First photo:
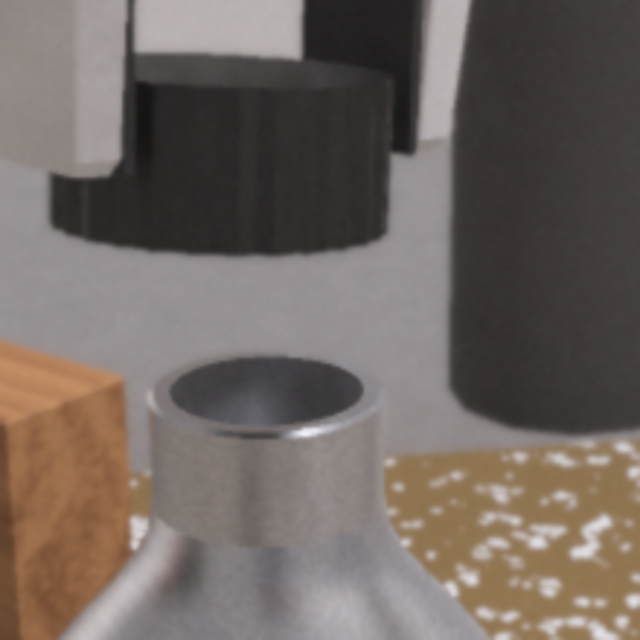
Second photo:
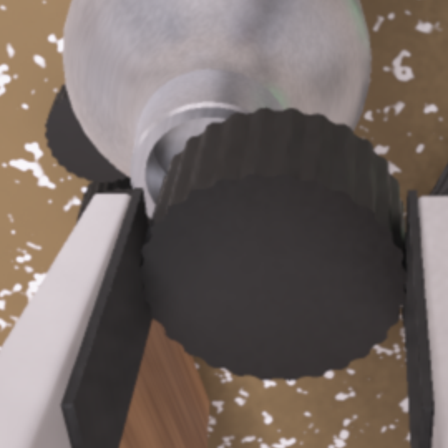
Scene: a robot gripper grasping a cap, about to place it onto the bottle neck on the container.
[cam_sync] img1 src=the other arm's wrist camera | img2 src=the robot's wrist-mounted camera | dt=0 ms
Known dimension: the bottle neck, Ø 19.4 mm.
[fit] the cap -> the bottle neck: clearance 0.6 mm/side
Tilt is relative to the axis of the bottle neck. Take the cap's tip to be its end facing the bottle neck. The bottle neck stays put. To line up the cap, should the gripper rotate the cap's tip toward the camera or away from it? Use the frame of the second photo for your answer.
Rotate the tip 4° away from the camera.
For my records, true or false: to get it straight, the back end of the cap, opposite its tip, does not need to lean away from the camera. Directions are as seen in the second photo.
True
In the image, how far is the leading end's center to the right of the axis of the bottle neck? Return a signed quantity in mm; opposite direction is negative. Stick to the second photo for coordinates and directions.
8
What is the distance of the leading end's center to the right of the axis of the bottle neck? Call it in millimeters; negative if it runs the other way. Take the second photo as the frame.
8
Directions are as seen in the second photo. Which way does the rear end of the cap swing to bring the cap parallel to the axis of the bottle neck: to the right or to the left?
right
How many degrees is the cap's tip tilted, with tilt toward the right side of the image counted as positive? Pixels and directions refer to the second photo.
5°
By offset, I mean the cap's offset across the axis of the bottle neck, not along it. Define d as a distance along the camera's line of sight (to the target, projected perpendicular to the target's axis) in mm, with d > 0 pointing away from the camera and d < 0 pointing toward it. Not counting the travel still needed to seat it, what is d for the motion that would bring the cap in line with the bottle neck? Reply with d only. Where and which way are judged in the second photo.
5
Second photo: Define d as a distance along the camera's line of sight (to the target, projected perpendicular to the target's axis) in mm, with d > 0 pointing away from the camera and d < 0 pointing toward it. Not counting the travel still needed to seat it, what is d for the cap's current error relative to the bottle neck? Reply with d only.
-5
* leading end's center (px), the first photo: (220, 224)
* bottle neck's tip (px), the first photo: (267, 389)
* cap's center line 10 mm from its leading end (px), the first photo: (223, 89)
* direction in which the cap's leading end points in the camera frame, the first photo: [-0.06, 0.97, 0.26]
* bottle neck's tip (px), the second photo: (212, 177)
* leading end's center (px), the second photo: (282, 214)
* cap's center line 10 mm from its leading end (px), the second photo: (275, 275)
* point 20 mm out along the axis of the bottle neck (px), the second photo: (206, 275)
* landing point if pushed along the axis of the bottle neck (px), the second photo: (278, 138)
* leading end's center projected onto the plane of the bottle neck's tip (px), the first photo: (225, 430)
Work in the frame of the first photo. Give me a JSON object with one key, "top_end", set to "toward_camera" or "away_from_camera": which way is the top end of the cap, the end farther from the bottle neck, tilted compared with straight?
{"top_end": "away_from_camera"}
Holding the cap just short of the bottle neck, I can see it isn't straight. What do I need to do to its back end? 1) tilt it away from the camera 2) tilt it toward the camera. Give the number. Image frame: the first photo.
2
